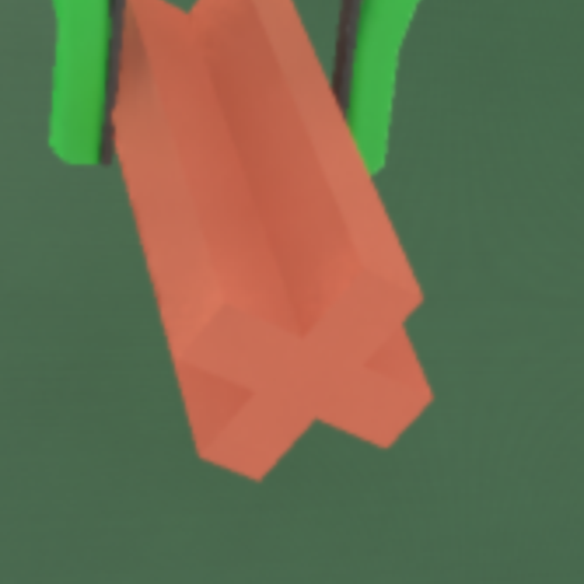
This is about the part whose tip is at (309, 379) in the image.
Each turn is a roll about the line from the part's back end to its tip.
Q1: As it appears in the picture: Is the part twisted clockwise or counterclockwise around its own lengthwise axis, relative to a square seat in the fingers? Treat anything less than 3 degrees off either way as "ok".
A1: Clockwise
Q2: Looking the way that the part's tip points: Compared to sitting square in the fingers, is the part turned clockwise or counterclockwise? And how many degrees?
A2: Counterclockwise, 26 degrees
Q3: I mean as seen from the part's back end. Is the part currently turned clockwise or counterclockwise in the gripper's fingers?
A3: Counterclockwise
